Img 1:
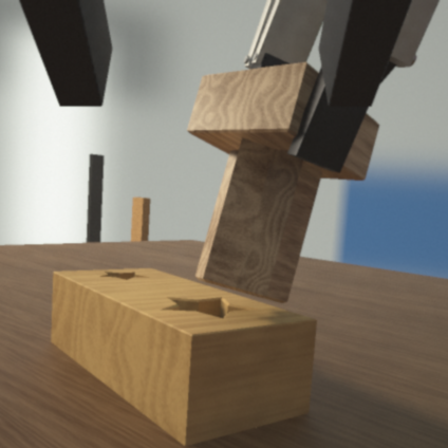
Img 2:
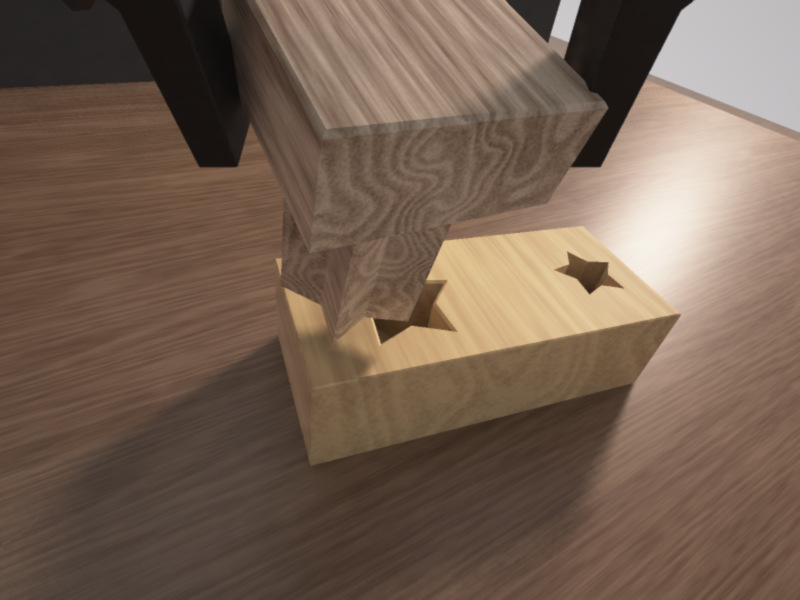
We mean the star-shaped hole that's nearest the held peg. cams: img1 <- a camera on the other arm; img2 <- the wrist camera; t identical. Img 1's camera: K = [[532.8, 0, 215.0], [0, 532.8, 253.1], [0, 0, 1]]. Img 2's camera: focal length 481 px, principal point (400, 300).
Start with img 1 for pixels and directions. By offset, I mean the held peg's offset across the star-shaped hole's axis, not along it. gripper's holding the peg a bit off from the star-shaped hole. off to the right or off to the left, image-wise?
to the right
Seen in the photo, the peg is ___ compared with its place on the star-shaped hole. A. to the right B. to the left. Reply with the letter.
A
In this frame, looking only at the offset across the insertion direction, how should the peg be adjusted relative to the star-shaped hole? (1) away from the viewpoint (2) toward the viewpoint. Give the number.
1
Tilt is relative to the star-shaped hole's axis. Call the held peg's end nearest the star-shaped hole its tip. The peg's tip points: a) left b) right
a
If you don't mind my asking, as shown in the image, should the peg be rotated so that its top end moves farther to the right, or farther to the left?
Its top end should move 12° farther to the left.
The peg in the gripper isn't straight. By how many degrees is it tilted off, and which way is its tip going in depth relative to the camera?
10°, tip toward the camera
